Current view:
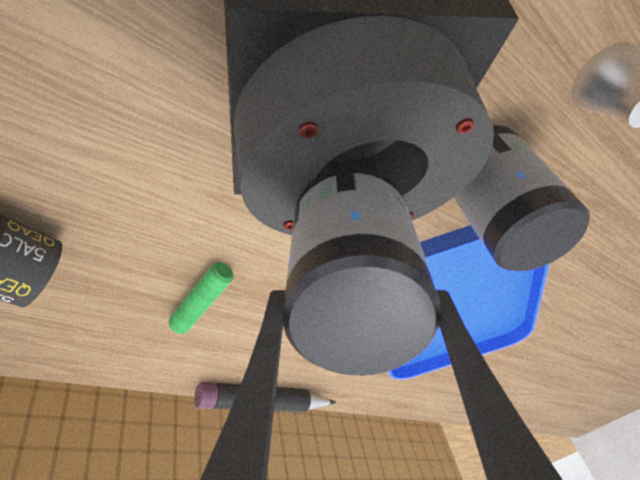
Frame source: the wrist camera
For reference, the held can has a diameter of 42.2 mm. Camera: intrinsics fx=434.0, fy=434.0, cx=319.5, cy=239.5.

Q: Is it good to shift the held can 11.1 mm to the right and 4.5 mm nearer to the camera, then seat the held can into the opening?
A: No. Tilt the held can's back end 2° to the right and 33° further from the camera, pivoting on its leading end. Then make that move, and guide it straight in.
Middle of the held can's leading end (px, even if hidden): (350, 215)
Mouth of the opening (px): (371, 178)
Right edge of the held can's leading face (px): (399, 203)
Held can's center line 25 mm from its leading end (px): (354, 251)
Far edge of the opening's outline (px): (376, 206)
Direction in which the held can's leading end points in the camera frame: [0.01, -0.53, 0.85]
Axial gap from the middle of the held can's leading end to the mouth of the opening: 10.5 mm
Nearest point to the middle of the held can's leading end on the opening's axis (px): (377, 202)
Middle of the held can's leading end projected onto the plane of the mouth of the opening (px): (344, 192)
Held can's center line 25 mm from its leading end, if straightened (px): (364, 275)
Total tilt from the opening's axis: 33°
